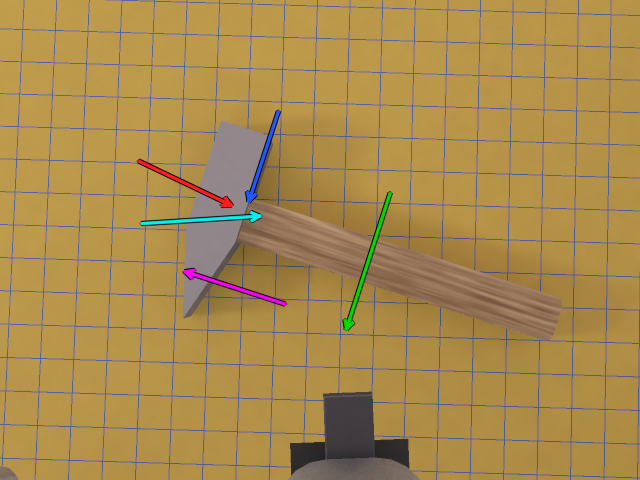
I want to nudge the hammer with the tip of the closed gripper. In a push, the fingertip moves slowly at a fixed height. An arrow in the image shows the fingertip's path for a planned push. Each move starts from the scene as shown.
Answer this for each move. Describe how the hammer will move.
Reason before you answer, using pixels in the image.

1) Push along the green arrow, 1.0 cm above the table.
Center of mass: (241, 212)
Path: (390, 193) to (346, 328)
Looking along the push, its line passes 8.3 cm left of the center of mass.
Pushing on the left turns it clockwise.
Answer: It slides, and turns clockwise by about 35° (seen from above).

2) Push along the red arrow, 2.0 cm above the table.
Center of mass: (241, 212)
Path: (139, 161) to (230, 205)
Looking along the push, its line passes 0.1 cm left of the center of mass.
That leaves almost no lever to turn it.
Answer: It slides along with almost no turn.

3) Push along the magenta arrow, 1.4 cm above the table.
Center of mass: (241, 212)
Path: (284, 304) to (185, 271)
Looking along the push, its line passes 4.4 cm left of the center of mass.
Pushing on the left turns it clockwise.
Answer: It slides, and turns clockwise by about 20° (seen from above).
